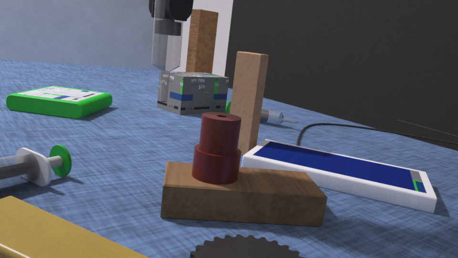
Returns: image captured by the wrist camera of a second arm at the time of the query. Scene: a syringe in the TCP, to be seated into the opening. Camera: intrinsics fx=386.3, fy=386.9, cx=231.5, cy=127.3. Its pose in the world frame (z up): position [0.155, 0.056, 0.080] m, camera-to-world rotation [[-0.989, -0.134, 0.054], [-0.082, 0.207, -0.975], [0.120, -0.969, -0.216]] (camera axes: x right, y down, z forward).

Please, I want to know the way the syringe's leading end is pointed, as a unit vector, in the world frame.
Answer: [-0.03, 0.04, -1.00]
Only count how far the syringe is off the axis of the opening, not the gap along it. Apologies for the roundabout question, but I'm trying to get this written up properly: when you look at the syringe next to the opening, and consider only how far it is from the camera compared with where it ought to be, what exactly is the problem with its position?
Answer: It's too far from the camera
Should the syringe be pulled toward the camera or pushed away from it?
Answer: pulled
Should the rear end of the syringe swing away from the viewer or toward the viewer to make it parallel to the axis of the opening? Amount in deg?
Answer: toward, 3°
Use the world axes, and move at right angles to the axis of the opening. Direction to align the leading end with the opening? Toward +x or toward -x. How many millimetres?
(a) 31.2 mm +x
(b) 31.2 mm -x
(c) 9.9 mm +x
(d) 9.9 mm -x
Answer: b
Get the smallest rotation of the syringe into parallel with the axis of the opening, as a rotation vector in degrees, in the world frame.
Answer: [-2, -2, 0]
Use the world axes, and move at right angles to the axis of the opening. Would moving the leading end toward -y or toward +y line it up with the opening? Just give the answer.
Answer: +y
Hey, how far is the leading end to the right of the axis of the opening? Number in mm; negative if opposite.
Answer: -28.6
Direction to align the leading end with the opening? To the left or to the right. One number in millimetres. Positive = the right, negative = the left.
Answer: +28.6
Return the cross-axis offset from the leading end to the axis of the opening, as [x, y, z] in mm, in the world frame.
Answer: [-31.2, 13.2, 0.0]
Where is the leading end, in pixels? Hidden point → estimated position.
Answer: (163, 101)
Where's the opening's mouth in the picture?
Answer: (221, 116)
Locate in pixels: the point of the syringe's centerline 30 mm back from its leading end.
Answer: (167, 40)
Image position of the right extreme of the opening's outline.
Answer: (226, 116)
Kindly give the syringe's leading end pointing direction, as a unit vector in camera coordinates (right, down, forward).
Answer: [-0.09, 0.98, 0.17]
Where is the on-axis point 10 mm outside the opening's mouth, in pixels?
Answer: (224, 94)
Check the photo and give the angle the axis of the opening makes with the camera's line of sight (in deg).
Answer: 79°
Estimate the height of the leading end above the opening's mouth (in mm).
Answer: 0.9 mm
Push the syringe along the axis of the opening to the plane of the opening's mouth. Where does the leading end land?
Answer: (163, 103)
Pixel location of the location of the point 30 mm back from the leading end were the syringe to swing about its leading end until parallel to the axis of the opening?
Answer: (168, 40)
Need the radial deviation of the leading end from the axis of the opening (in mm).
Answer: 33.8 mm
